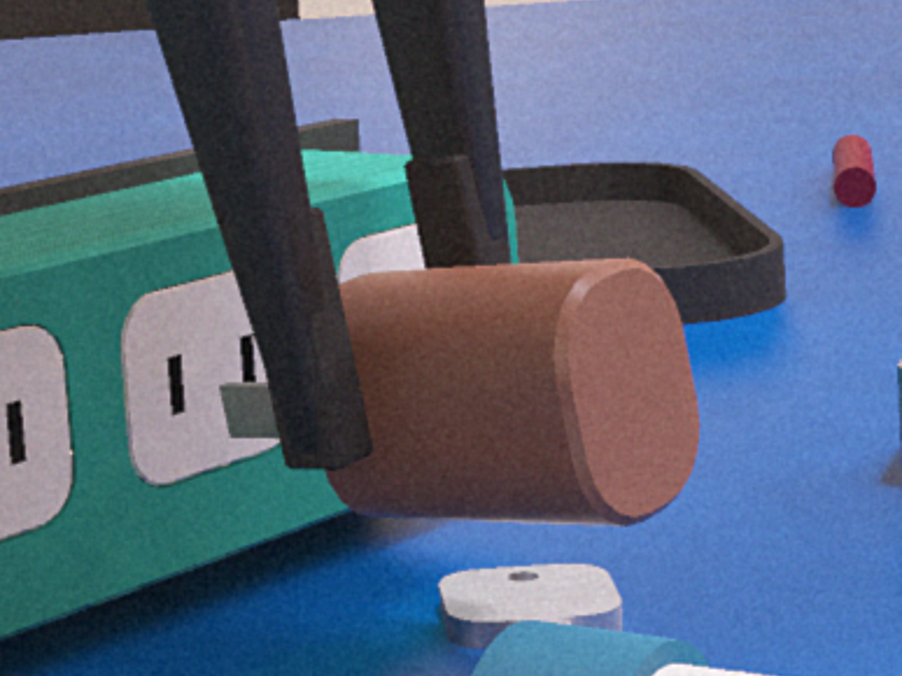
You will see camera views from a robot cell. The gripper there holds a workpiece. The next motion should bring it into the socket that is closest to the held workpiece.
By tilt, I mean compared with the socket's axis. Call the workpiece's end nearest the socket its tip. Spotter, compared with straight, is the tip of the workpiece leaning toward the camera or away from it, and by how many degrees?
Away from the camera, 2°

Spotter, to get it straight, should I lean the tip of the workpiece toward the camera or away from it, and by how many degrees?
Toward the camera, 2°

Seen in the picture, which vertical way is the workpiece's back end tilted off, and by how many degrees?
Up, 6°

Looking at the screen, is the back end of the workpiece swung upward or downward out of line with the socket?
upward

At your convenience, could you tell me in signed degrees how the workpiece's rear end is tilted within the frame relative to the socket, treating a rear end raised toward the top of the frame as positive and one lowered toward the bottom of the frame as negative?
+6°

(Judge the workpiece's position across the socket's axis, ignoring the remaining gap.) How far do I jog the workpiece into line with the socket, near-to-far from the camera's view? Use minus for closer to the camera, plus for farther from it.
+4.5 mm

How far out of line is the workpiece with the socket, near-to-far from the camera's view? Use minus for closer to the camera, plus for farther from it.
-4.5 mm

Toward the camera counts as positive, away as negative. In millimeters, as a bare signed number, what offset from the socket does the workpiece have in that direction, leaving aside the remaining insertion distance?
4.5

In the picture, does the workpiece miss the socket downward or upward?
It misses downward in the picture.

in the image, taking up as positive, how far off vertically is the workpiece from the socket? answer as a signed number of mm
-1.6 mm

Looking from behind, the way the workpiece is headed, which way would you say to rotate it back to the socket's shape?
Clockwise.
